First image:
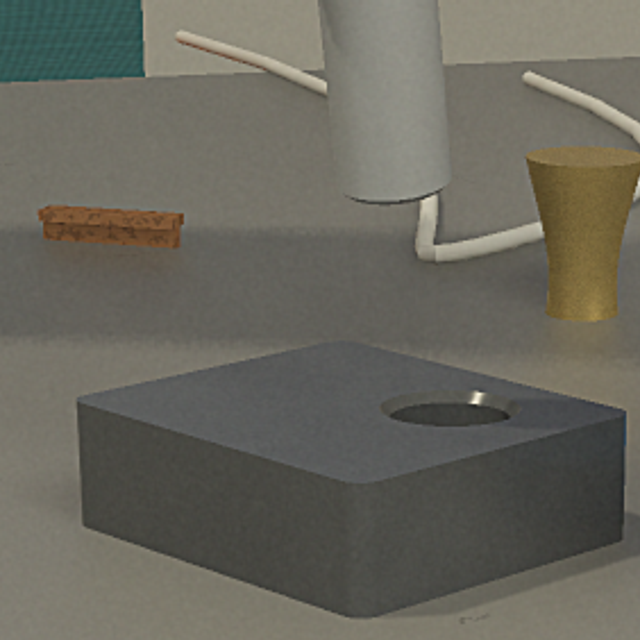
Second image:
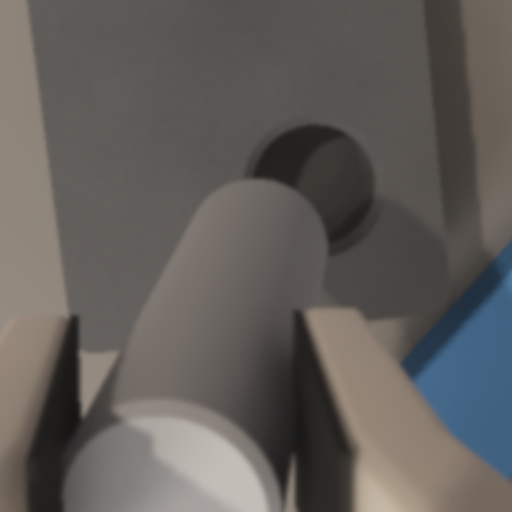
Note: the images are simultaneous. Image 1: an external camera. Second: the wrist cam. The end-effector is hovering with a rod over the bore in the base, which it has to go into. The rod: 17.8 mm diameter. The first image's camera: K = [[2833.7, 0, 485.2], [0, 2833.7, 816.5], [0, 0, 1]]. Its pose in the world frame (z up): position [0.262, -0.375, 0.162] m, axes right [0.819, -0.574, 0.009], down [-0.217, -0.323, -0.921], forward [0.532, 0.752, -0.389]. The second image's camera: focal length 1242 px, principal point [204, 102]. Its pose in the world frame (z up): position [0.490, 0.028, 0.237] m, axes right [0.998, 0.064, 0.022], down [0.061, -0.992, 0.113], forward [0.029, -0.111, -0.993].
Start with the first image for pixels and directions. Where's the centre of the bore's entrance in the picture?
[450, 408]
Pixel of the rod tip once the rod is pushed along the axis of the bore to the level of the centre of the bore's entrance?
[396, 419]
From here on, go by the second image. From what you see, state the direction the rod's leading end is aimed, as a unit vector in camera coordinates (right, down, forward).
[0.15, -0.19, 0.97]
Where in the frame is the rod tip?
[258, 244]
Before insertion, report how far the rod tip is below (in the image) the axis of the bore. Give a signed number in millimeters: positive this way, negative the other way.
1
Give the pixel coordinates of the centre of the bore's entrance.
[315, 187]
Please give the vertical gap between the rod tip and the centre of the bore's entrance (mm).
37 mm
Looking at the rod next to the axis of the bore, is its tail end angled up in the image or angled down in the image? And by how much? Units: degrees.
down, 4.8°
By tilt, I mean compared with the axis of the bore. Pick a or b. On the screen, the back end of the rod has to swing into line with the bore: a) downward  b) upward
b
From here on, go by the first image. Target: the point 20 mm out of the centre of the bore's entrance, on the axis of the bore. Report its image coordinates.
[450, 284]
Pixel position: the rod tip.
[395, 186]
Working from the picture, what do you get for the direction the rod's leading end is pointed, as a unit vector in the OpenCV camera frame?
[0.07, 0.84, 0.54]
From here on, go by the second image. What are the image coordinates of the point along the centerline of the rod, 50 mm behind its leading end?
[198, 416]
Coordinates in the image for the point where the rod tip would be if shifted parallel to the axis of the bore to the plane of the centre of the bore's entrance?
[243, 191]
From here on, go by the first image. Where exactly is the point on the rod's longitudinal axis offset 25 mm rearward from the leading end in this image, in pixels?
[380, 25]
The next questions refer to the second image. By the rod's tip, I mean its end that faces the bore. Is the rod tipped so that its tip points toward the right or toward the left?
Its tip points toward the right.
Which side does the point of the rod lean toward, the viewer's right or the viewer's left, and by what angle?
The viewer's right, 9.7°
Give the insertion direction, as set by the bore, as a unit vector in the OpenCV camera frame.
[-0.02, -0.11, 0.99]
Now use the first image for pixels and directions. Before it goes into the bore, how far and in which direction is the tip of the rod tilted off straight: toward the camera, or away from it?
9.8° away from the camera
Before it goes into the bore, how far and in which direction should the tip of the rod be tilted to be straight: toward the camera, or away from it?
9.8° toward the camera
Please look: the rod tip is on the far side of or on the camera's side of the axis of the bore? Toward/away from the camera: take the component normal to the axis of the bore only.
camera's side
